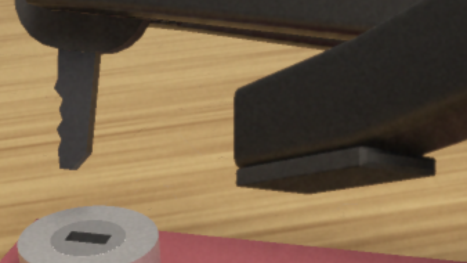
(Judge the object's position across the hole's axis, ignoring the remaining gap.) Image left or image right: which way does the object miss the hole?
Image left
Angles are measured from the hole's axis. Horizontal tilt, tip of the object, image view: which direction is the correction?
Right
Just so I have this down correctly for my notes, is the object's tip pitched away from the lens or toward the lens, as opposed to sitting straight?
Toward
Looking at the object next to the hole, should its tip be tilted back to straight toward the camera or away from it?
Its tip should be tilted back away from the camera.
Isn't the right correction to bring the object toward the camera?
Yes
